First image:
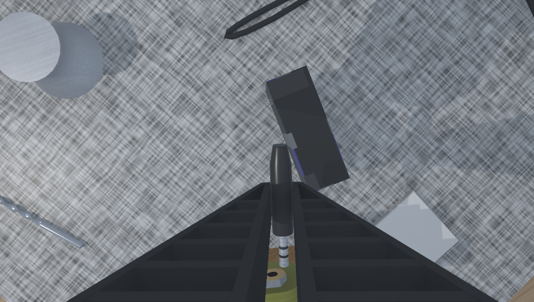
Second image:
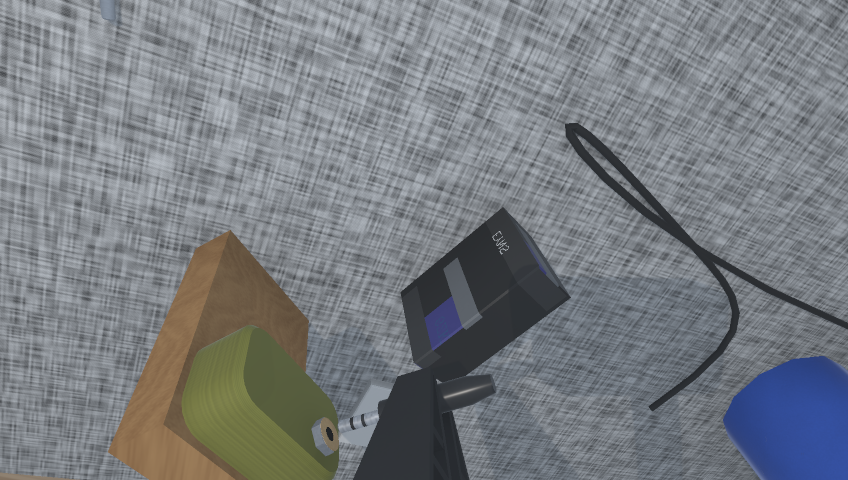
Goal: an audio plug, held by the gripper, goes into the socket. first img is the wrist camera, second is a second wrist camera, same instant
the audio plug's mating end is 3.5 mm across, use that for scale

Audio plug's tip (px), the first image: (284,265)
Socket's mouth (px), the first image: (272,274)
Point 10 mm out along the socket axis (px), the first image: (269,247)
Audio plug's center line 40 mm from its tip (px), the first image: (280,163)
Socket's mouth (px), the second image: (329,434)
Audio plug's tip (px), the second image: (339,427)
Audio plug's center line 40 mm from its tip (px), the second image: (470,389)
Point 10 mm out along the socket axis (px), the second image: (361,419)
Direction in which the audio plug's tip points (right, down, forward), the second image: [-0.93, 0.33, 0.19]
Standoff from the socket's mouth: 0.3 mm
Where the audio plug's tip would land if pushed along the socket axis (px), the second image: (338,427)
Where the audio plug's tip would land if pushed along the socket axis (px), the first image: (284,266)
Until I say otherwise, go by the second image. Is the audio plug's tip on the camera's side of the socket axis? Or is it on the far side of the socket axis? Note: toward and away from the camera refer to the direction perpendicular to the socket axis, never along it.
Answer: Far side
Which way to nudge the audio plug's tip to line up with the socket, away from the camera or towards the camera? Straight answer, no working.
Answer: Towards
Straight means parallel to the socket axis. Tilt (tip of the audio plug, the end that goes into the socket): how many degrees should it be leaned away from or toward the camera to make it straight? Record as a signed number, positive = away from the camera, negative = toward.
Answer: -2.5°
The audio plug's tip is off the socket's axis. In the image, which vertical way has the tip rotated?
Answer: Up
